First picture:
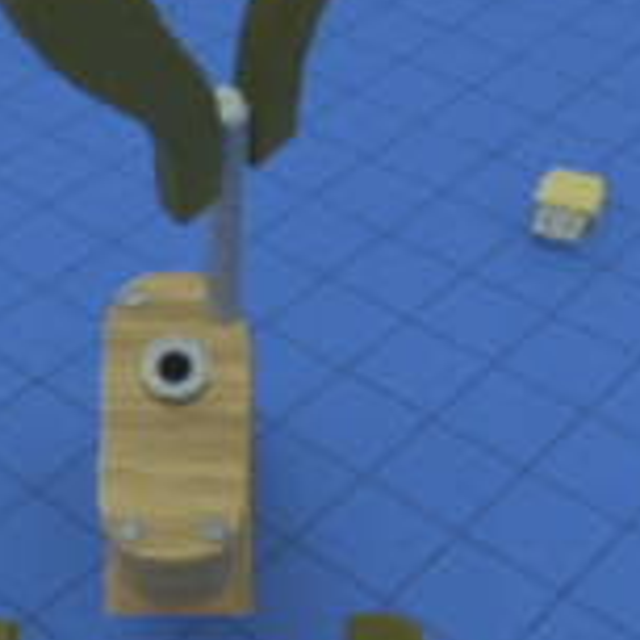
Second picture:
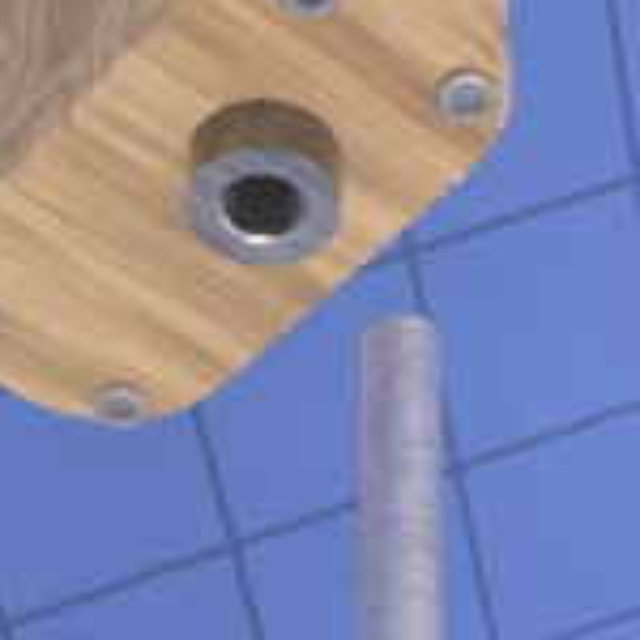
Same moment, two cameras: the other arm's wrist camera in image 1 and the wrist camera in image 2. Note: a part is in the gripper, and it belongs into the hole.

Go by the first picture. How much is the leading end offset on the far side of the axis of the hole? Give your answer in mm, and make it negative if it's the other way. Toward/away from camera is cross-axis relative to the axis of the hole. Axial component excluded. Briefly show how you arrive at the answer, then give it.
The first picture: leading end at (224, 312), hole at (174, 366)
The second picture: leading end at (402, 334), hole at (263, 209)
Let g be the gap along the axis, d the offset away from the first picture's camera, and s the offset to the right in the first picture
s ≈ 8.5 mm
In the first picture it looks 8.0 mm out along the axis: 0.34 g + 0.94 d - 0.05 s = 8.0
In the second picture it looks 7.9 mm out along the axis: 0.68 g - 0.61 d + 0.41 s = 7.9
Solving: g = 11.0 mm, d = 5.0 mm
=> 5.0

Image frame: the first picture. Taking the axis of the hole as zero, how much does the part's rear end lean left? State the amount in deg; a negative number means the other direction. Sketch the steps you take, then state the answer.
Leading end at (224, 312)
50 mm back along its center line: (225, 169)
If it were straight, that would be at (226, 168)
The difference has a component of 1.0 px left
At about 7.72 px/mm, that's 1.0 / 7.72 = 0.1 mm
Its rear end leans asin(0.1 / 50) = 0° that way
=> 0
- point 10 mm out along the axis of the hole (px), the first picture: (172, 345)
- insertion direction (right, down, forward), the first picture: [0.00, 0.25, 0.97]
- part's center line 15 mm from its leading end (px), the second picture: (401, 500)
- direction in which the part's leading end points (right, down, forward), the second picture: [-0.01, -0.81, 0.58]
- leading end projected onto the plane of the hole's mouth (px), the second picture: (402, 224)
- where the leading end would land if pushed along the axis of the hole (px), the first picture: (223, 336)
